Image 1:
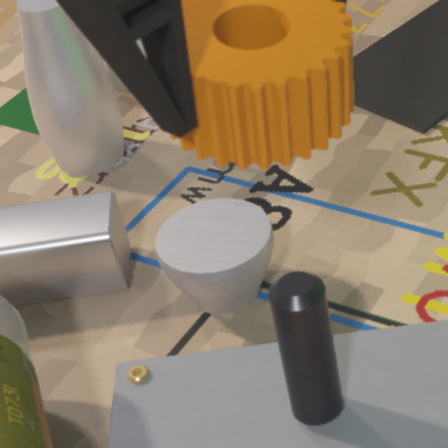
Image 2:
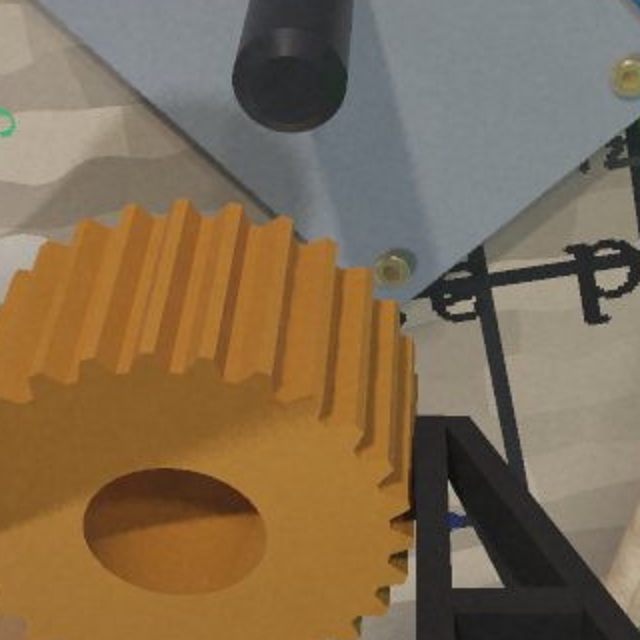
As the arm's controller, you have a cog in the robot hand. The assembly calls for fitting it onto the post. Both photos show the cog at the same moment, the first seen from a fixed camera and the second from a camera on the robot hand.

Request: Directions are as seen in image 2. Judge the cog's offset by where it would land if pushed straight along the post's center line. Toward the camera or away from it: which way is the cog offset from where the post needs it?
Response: Away

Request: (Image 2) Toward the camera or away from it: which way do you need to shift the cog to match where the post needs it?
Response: Toward

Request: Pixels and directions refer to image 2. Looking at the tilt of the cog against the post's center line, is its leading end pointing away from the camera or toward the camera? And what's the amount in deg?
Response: toward, 7 degrees

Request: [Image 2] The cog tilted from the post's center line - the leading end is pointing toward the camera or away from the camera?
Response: toward
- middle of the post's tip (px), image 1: (295, 283)
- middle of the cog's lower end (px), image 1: (259, 106)
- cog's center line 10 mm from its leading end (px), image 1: (254, 56)
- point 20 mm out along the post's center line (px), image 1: (280, 202)
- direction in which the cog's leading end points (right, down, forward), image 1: [-0.02, 0.68, 0.73]
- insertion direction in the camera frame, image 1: [0.07, 0.75, 0.66]
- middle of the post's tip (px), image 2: (288, 90)
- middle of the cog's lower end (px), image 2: (205, 371)
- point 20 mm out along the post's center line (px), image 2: (272, 188)
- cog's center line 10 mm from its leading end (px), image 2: (186, 470)
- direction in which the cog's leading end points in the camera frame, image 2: [0.02, -0.57, 0.82]
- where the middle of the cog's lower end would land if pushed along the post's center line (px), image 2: (256, 114)
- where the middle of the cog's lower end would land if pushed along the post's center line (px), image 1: (294, 298)

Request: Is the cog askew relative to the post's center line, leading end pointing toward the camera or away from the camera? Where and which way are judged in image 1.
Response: away

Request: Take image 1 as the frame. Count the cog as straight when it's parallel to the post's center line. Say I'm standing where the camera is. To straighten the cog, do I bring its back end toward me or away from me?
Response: Away

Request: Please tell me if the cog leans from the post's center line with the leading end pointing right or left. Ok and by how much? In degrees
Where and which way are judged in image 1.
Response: left, 4 degrees

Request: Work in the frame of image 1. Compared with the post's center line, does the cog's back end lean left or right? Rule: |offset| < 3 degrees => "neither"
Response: right
